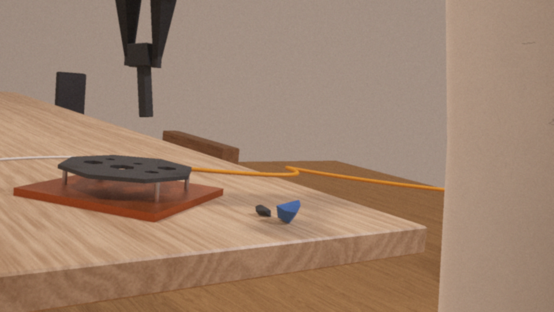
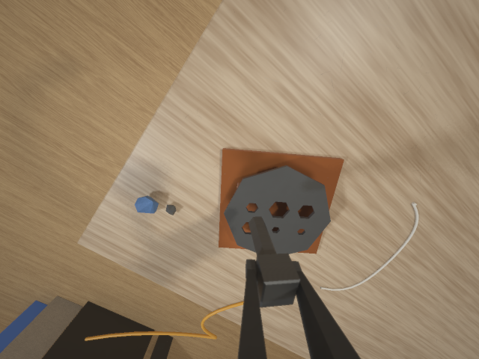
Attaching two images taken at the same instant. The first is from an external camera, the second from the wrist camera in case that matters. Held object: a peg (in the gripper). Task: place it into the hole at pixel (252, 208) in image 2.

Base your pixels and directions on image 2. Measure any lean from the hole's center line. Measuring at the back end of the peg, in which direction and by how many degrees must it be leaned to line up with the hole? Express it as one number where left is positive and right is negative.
+8°

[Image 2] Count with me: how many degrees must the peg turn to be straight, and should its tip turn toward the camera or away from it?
3 degrees, away from the camera.

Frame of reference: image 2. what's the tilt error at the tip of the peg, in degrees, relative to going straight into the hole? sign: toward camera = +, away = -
+3°

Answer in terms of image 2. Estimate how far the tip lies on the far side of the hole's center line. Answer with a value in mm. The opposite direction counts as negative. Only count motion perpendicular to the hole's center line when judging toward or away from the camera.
-18.5

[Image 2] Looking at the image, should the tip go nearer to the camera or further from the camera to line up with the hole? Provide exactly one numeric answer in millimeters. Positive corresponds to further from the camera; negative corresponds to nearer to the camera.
18.5

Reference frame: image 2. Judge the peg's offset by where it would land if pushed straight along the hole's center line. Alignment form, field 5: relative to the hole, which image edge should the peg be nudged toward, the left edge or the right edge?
Left edge

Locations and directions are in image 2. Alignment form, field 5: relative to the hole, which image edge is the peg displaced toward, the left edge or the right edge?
Right edge
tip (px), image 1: [146, 117]
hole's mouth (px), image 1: [151, 171]
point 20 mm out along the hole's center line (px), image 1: [153, 152]
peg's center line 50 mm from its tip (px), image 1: [143, 65]
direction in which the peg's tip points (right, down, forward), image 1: [0.03, 1.00, 0.07]
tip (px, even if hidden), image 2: [256, 222]
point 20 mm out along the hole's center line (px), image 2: [252, 217]
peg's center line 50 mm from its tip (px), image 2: [270, 266]
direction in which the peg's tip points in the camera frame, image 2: [-0.15, -0.40, 0.91]
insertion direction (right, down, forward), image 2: [0.00, -0.37, 0.93]
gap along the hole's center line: 56.3 mm
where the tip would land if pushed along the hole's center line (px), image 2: [253, 194]
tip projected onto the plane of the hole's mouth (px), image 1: [142, 174]

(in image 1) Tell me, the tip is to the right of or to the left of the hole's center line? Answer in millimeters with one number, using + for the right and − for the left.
-9.3
